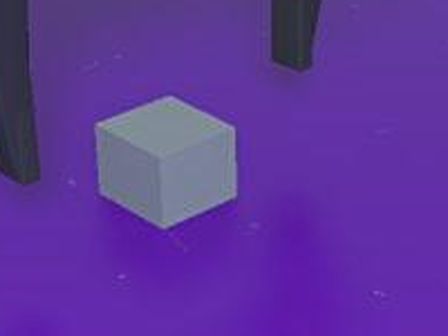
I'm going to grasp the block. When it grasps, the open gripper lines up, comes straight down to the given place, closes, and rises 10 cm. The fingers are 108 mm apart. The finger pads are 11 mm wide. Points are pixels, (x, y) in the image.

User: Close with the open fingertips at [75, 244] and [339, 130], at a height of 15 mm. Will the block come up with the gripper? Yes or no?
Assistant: No
